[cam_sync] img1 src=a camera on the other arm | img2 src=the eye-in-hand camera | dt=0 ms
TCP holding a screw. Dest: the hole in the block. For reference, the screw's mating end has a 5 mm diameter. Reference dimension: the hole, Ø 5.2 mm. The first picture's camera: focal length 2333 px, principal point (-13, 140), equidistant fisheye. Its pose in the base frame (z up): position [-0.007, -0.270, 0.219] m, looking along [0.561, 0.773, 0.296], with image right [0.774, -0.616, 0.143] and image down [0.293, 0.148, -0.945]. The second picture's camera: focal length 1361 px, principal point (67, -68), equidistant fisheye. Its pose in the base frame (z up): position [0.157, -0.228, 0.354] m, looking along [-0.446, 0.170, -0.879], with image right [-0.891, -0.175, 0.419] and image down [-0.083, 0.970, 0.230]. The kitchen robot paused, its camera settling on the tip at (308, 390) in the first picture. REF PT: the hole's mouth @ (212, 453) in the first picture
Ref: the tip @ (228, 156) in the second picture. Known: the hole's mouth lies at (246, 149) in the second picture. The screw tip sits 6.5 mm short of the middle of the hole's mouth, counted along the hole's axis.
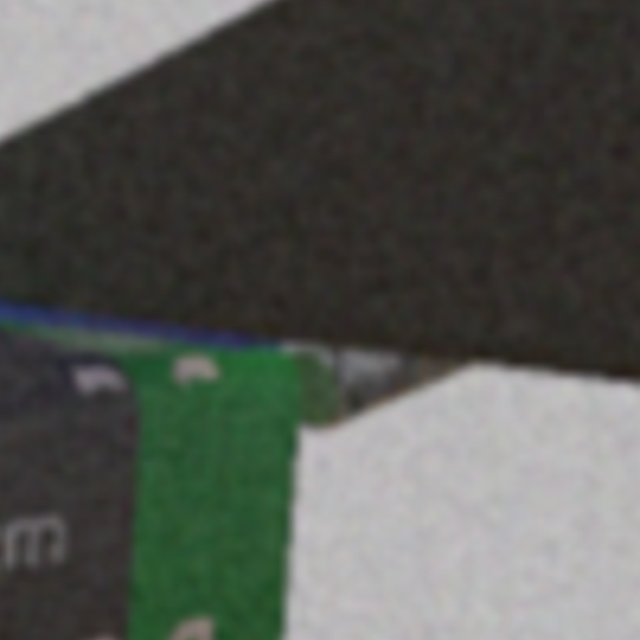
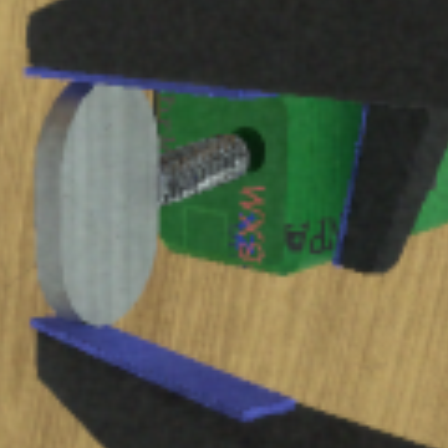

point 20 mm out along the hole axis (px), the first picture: (462, 415)
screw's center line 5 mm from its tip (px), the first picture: (370, 364)
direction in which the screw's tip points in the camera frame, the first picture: [-0.76, 0.21, -0.62]
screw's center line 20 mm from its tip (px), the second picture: (124, 191)
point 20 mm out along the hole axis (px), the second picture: (119, 172)
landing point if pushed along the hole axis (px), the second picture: (267, 149)
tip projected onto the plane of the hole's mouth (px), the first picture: (220, 401)
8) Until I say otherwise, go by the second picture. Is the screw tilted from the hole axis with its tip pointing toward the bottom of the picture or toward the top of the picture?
up
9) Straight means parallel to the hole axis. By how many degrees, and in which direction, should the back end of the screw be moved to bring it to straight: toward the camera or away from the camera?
10°, away from the camera
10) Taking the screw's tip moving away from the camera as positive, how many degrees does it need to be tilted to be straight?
-10°
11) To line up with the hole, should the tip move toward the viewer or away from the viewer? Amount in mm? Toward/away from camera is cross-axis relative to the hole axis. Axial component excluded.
2.8 mm away
